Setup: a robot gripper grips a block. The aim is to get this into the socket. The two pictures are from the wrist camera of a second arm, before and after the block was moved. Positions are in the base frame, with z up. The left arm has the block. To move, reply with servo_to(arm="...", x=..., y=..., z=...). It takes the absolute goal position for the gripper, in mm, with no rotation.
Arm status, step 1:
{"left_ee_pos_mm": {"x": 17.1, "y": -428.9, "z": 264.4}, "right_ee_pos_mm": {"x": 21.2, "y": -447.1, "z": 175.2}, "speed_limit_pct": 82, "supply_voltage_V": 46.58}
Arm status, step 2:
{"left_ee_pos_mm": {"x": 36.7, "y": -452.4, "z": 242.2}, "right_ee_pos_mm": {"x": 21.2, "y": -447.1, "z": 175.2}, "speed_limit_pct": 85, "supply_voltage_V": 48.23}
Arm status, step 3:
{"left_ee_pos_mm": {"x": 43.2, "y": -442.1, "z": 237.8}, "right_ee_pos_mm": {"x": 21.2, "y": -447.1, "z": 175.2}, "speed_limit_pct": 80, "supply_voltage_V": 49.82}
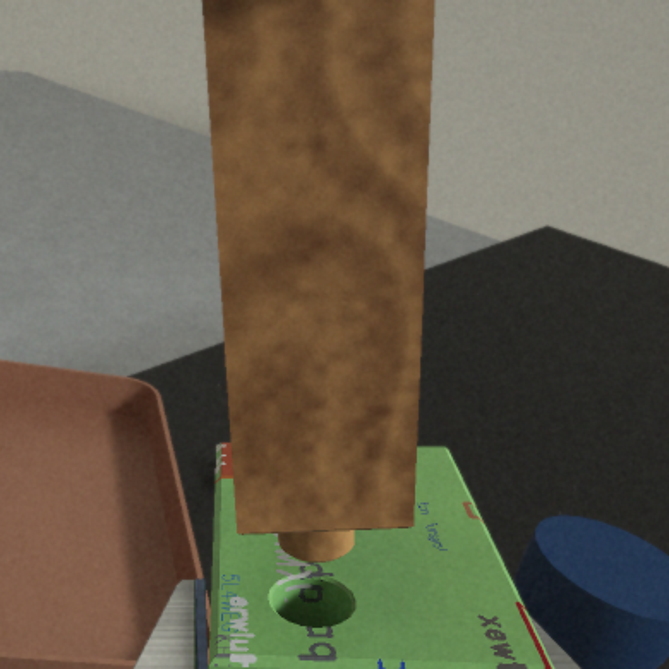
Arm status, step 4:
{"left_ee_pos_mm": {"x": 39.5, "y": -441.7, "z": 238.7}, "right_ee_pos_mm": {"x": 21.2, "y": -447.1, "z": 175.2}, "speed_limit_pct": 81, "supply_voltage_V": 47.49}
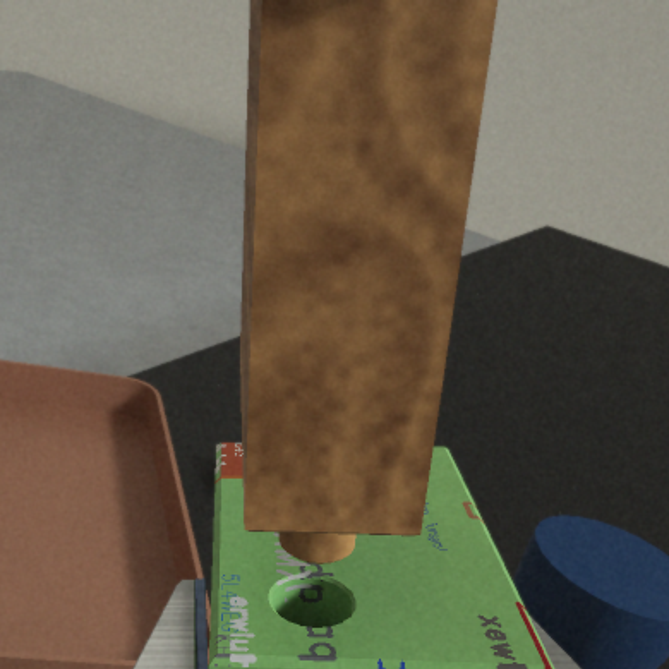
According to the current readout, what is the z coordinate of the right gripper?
175.2
